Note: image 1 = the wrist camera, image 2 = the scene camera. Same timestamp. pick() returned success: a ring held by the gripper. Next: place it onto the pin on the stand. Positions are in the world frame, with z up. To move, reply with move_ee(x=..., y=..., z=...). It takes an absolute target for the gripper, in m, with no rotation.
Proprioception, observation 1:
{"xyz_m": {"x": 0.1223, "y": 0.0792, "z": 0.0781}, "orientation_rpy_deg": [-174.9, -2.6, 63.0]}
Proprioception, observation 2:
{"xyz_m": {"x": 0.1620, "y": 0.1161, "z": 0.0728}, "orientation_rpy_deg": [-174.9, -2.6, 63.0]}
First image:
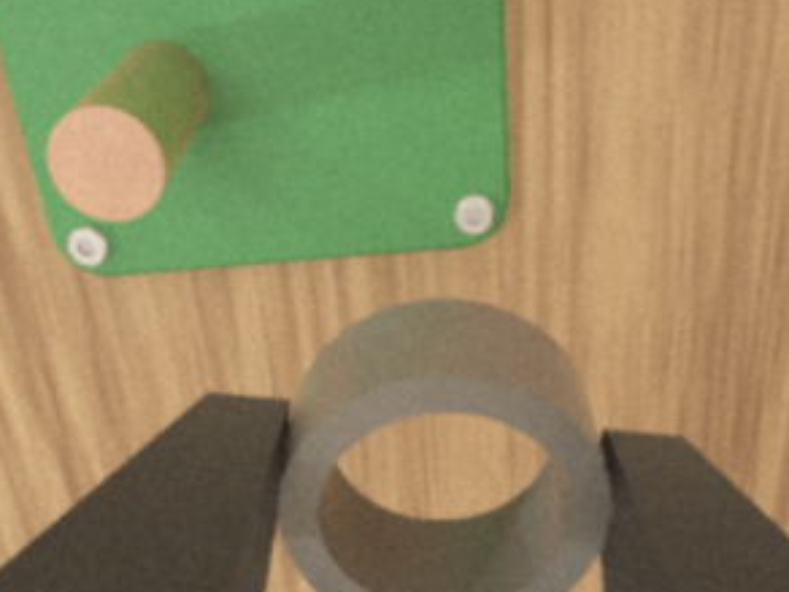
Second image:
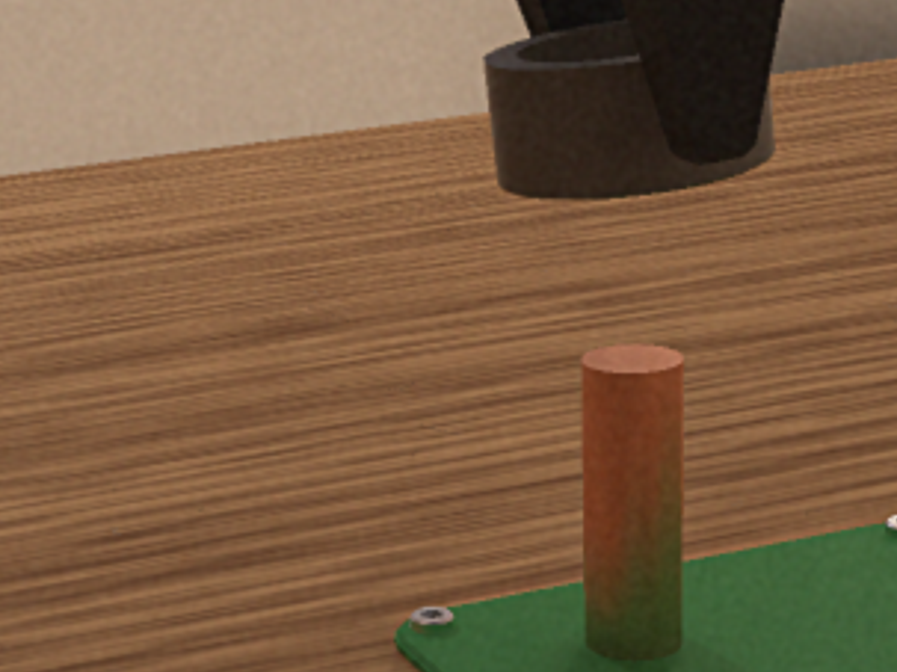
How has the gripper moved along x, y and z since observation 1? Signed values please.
{"x": 0.0397, "y": 0.0369, "z": -0.0053}
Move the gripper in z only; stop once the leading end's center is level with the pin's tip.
move_ee(x=0.1620, y=0.1161, z=0.0422)
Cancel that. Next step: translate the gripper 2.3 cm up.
move_ee(x=0.1620, y=0.1161, z=0.0958)
